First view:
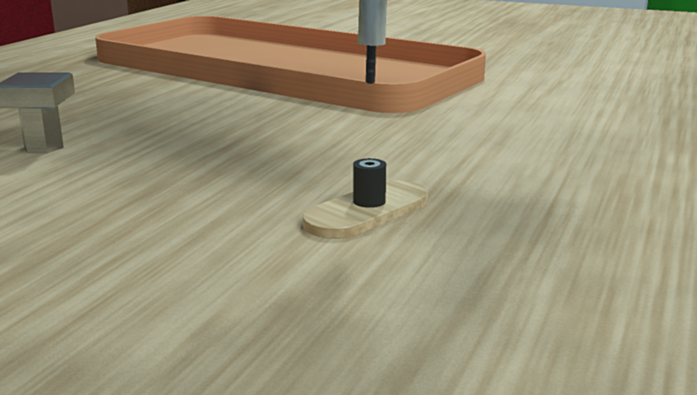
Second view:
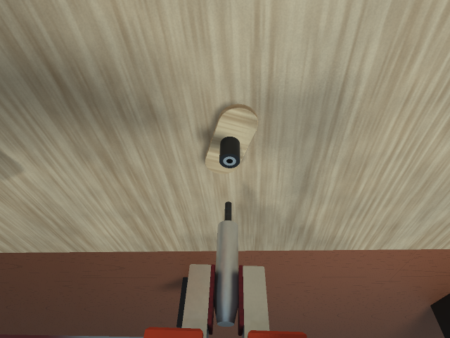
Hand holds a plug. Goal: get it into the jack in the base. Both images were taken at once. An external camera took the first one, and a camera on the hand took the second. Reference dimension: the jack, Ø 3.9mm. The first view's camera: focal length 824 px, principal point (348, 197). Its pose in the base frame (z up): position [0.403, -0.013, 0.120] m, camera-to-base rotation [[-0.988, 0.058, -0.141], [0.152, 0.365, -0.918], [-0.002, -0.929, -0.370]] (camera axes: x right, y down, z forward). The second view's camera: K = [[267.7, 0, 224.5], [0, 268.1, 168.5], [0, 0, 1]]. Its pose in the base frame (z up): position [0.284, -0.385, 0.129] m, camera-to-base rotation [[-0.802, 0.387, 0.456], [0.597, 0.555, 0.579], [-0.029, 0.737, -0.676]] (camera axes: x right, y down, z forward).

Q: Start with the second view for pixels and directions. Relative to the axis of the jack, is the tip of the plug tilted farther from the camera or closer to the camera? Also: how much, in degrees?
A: farther, 3°
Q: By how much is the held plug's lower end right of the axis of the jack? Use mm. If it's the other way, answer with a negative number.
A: -0.1
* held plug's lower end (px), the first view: (370, 83)
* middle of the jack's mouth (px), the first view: (369, 163)
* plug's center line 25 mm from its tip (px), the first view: (372, 11)
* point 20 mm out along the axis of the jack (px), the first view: (370, 110)
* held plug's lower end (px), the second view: (228, 203)
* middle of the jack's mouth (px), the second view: (229, 161)
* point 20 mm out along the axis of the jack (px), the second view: (228, 187)
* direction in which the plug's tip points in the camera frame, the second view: [0.03, -0.70, 0.72]
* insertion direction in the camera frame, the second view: [0.03, -0.74, 0.68]
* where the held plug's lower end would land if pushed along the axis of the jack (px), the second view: (229, 161)
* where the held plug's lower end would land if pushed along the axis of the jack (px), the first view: (369, 163)
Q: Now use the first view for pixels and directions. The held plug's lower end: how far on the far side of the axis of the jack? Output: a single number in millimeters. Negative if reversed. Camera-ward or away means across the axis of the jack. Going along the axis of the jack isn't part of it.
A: 0.1
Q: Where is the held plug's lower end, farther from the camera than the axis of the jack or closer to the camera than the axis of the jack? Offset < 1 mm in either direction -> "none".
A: none
